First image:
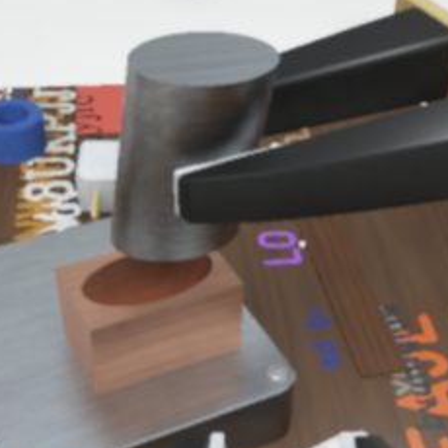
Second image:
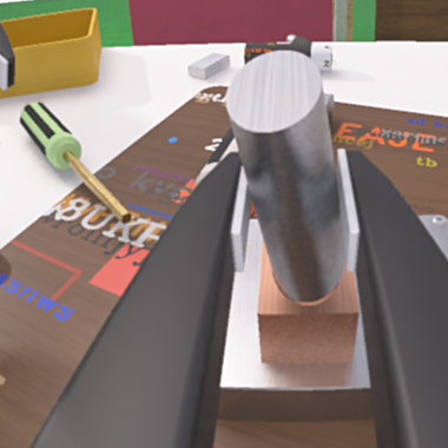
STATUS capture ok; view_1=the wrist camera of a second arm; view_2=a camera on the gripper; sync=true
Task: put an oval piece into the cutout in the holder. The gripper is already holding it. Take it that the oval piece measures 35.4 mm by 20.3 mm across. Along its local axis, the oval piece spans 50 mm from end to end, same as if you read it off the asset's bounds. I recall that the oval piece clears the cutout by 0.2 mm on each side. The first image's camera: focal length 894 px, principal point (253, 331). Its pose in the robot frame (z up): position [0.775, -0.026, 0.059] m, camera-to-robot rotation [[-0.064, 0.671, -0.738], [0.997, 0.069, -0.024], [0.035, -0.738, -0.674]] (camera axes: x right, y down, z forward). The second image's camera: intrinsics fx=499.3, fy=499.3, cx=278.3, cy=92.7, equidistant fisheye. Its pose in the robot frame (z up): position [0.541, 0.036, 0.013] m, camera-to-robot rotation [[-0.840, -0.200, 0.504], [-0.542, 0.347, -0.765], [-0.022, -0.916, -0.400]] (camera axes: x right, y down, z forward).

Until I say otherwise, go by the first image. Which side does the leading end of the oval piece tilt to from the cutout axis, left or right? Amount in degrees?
Left, 8 degrees

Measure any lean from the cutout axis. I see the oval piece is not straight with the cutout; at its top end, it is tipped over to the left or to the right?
It is tipped to the right.

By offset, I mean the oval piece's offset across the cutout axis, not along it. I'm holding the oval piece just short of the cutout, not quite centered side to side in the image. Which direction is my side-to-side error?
Rightward.

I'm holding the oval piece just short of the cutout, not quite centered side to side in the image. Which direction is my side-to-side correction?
Leftward.

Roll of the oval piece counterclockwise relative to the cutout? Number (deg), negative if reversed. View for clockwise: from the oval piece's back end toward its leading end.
0

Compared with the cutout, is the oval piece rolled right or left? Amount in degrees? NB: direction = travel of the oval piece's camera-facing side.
0 degrees

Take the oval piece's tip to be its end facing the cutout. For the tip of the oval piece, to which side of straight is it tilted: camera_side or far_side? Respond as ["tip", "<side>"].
["tip", "far_side"]

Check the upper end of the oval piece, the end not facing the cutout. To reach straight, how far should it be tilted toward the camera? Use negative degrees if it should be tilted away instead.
-6°

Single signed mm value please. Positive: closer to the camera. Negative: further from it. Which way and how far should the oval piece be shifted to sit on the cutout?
3.2

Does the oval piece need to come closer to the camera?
Yes.
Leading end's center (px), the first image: (176, 231)
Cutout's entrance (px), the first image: (148, 275)
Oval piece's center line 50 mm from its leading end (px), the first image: (205, 58)
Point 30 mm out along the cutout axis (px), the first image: (143, 177)
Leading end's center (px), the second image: (308, 250)
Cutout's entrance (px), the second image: (306, 261)
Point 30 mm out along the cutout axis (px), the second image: (307, 176)
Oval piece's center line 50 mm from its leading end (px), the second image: (274, 87)
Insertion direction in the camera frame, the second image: [0.02, 0.92, 0.40]
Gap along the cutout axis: 11.6 mm
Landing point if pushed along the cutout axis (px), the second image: (307, 280)
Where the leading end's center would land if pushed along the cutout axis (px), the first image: (177, 267)

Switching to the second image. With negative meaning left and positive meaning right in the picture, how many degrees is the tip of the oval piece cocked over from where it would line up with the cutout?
9°
